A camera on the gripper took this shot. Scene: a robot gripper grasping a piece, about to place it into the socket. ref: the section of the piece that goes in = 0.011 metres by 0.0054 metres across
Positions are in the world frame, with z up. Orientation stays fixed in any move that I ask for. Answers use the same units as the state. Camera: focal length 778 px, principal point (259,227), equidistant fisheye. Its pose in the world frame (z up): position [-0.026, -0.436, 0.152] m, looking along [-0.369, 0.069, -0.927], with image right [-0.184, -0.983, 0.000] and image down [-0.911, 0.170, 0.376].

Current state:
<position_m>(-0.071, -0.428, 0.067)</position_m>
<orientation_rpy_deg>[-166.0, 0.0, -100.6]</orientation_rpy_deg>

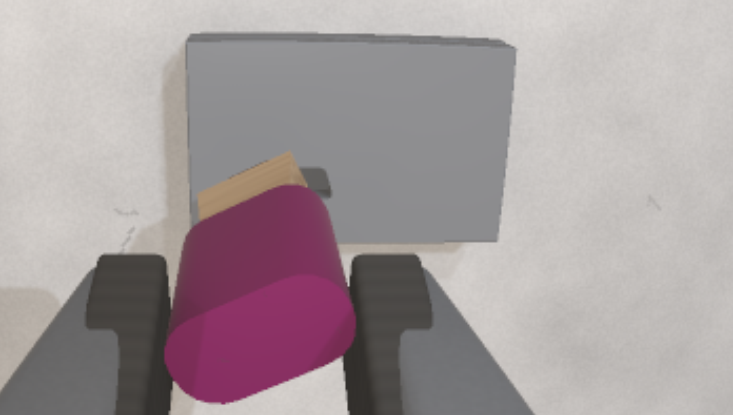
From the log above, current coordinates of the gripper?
(-0.071, -0.428, 0.067)
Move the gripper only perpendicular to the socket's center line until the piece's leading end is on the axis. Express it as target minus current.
(-0.005, -0.008, 0.000)
